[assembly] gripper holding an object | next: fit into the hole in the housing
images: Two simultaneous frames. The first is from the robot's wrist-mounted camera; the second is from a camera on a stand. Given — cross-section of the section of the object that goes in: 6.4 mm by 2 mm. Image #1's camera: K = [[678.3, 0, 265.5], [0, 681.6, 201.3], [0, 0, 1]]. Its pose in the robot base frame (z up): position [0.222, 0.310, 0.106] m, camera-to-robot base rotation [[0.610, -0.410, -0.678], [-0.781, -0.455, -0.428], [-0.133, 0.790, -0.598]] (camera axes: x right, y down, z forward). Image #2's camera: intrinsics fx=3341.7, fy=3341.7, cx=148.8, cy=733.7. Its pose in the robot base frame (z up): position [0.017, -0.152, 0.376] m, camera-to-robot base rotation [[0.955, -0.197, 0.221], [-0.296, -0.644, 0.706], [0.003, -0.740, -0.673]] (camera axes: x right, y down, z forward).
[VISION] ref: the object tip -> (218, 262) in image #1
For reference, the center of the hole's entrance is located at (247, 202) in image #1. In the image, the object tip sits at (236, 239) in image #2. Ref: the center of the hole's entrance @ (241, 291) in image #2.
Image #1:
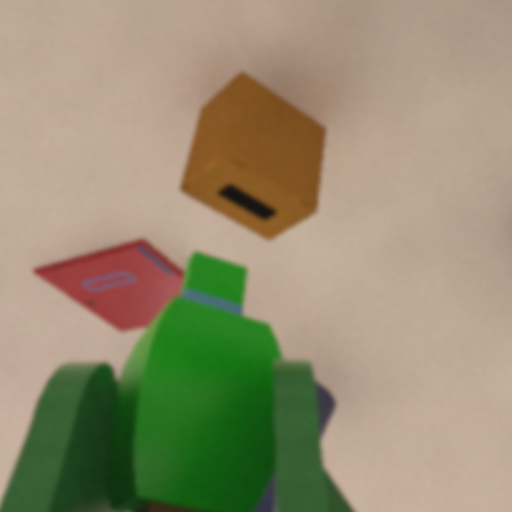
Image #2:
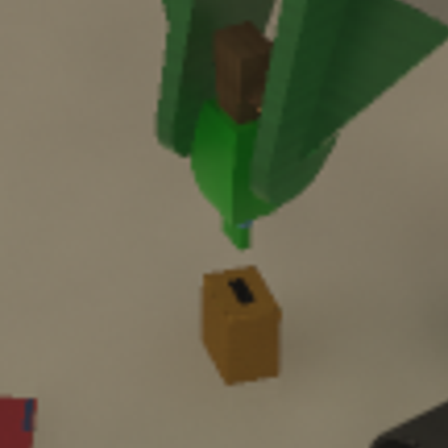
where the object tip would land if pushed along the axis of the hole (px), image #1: (231, 196)

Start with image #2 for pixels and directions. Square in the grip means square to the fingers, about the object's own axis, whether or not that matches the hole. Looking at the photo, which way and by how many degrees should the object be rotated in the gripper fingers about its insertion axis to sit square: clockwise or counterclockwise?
counterclockwise, 26°

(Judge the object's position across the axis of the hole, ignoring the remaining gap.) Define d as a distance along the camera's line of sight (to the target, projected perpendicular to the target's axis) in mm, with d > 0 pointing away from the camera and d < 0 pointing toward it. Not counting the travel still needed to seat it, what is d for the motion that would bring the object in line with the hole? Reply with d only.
-1.7

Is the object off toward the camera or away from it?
away
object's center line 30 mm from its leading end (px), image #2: (243, 84)
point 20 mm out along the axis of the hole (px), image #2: (244, 188)

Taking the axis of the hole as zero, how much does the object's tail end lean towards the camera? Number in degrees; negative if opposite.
2

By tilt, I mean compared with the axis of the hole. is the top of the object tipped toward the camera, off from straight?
yes
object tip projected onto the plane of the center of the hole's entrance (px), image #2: (235, 285)
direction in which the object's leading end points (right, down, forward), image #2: [-0.02, 0.71, 0.70]
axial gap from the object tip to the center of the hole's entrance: 8.9 mm

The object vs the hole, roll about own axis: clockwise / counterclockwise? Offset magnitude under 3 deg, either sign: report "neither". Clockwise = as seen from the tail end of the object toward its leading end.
counterclockwise

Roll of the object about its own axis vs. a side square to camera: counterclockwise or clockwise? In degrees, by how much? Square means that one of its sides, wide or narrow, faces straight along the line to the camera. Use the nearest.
Can't tell exactly from this view: somewhere between 6 deg clockwise and 38 deg counterclockwise. I'd look again from closer, or from another side.

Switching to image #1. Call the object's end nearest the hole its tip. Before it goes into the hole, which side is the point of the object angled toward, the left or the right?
It's angled toward the left.

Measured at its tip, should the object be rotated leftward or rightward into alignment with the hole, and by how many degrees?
Rightward, 2°
